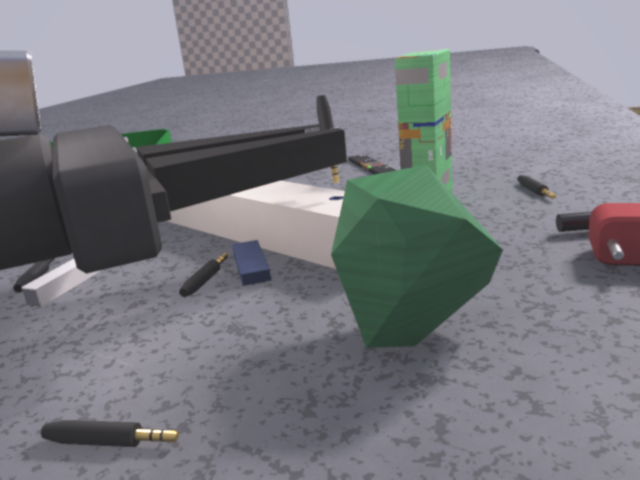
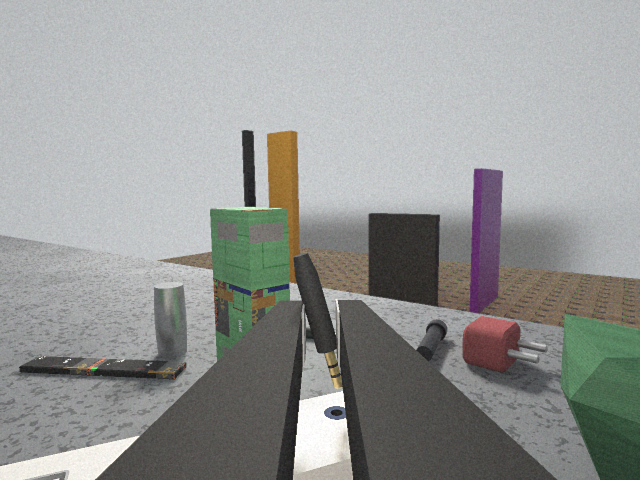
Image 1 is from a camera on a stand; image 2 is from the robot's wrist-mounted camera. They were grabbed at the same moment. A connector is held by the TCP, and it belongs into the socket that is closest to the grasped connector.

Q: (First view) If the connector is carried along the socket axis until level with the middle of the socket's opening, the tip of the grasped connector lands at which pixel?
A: [338, 198]

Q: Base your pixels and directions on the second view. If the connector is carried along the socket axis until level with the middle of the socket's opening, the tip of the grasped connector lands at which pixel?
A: [339, 411]

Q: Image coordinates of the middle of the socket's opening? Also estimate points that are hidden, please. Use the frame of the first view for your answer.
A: [336, 198]

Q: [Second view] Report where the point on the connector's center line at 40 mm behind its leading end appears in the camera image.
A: [306, 274]

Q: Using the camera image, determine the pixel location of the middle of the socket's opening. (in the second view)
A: [336, 412]

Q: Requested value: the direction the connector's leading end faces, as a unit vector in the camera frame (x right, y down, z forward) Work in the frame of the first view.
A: [0.18, 0.98, 0.10]

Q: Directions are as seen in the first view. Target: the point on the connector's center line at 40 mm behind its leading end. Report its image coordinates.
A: [323, 108]

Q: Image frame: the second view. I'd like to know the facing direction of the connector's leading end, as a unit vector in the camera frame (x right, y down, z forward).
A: [0.28, 0.96, 0.09]

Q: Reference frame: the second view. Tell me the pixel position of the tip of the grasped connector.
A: [339, 386]

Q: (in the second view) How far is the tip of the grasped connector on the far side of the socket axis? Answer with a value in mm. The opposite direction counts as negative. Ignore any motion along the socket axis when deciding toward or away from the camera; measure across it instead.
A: 0.6

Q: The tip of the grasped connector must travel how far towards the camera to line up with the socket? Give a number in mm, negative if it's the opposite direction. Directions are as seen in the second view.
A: 0.6

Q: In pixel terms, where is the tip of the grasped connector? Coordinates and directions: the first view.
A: [336, 182]

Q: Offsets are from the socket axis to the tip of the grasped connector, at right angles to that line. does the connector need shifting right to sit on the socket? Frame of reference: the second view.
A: no

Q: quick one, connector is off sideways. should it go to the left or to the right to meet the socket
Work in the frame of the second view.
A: to the left

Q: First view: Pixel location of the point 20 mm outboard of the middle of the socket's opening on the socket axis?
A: [333, 162]

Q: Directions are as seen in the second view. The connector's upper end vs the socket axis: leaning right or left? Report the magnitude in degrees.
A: left, 15°

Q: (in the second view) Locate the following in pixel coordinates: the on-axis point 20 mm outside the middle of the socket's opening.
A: [336, 356]

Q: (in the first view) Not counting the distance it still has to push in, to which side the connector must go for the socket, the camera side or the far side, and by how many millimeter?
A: To the far side, 0.7 mm.

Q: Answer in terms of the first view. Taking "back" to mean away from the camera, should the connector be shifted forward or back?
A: back
